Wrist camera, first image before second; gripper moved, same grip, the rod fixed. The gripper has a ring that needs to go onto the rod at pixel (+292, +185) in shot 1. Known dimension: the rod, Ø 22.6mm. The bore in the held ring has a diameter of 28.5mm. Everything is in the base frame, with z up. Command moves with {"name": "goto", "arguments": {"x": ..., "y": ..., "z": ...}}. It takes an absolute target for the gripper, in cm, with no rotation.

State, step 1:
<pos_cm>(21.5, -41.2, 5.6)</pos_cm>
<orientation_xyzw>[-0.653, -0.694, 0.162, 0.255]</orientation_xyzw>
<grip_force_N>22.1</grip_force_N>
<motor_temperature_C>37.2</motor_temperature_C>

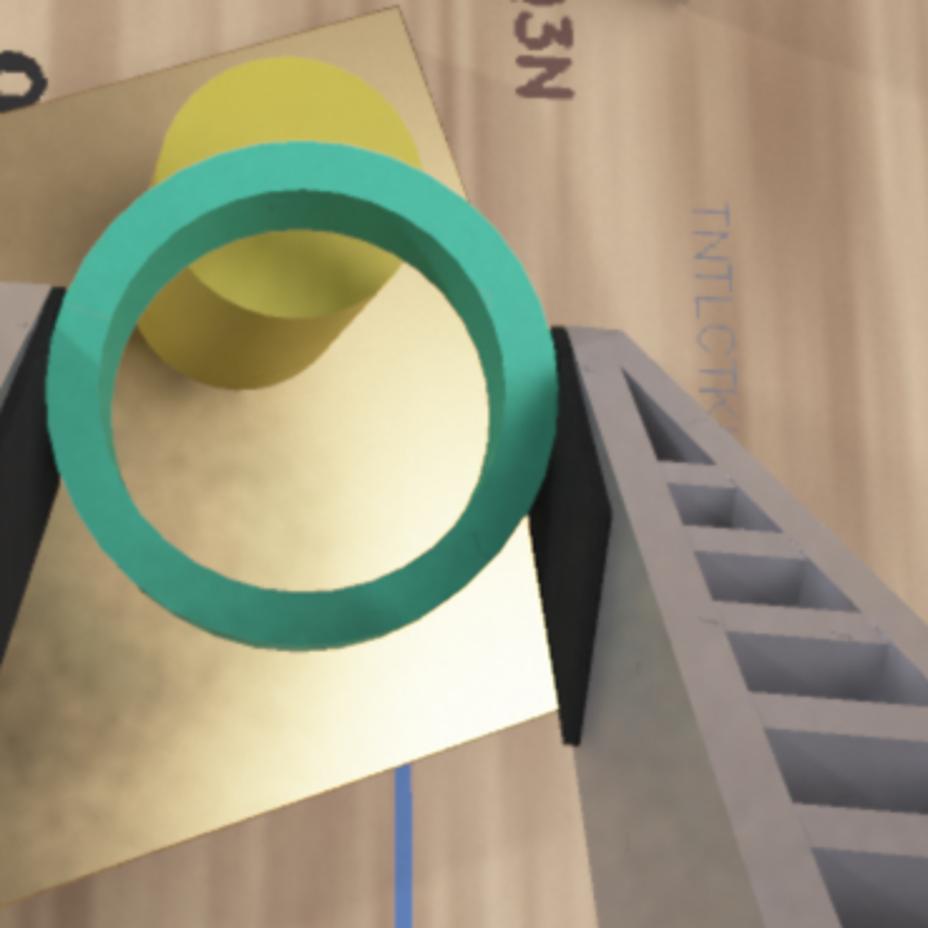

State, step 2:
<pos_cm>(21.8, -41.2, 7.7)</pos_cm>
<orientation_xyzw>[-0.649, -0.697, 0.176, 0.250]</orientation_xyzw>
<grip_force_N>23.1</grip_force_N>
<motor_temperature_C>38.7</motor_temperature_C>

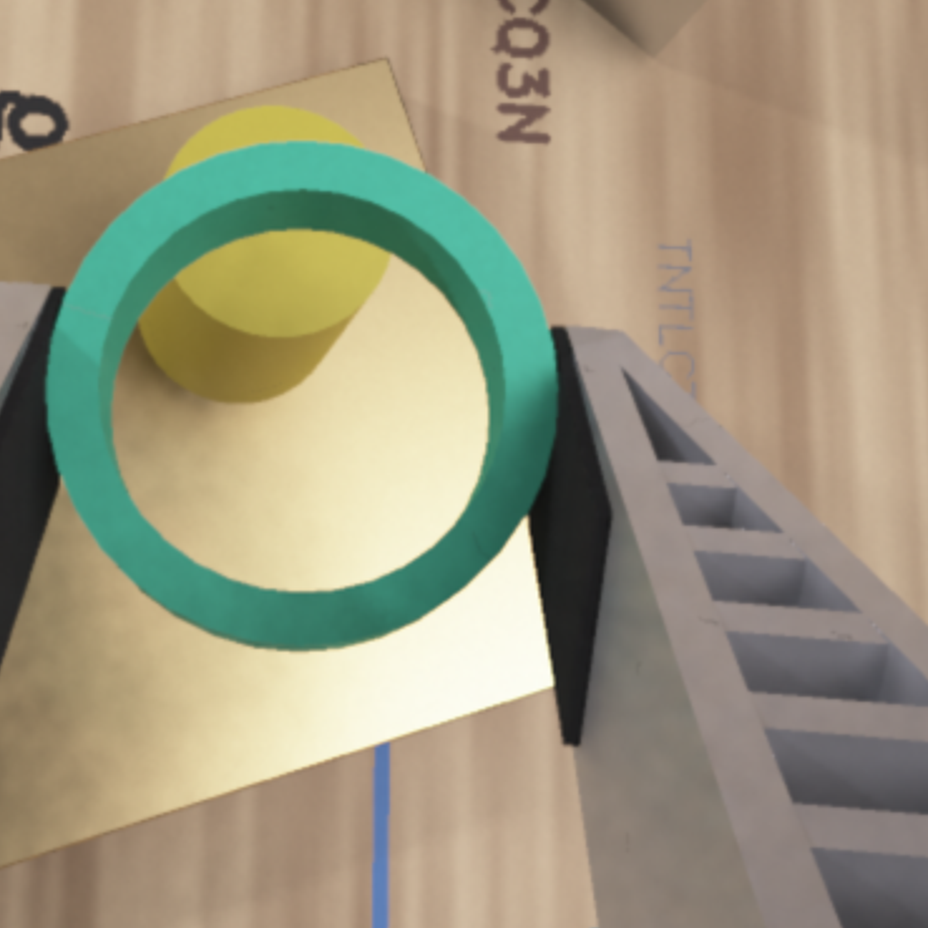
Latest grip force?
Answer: 23.1 N
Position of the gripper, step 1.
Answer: (21.5, -41.2, 5.6)
